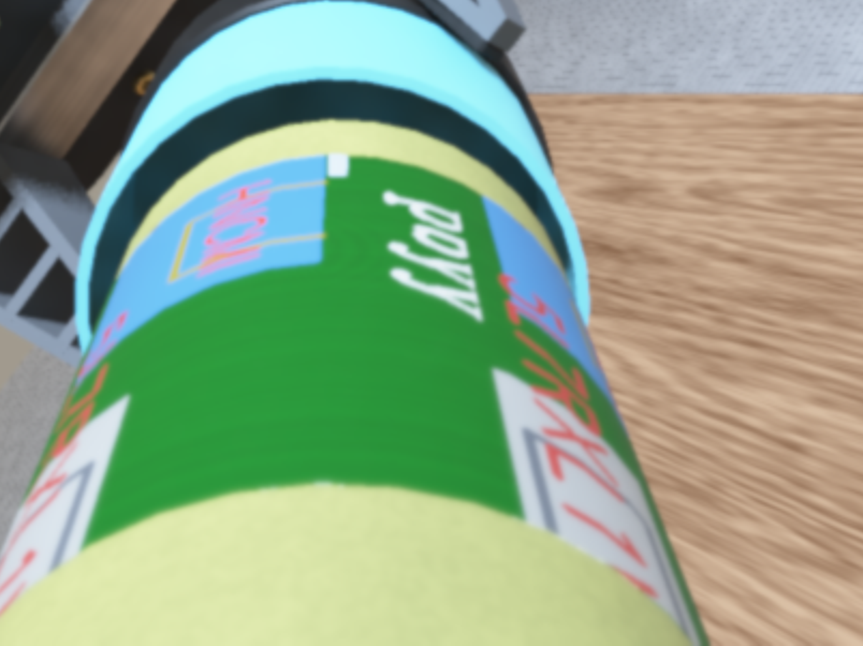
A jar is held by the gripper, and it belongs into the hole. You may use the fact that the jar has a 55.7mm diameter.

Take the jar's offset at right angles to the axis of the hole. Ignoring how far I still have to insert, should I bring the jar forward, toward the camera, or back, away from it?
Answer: I should bring it forward.

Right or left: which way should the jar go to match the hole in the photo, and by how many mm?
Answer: Left, 1.2 mm
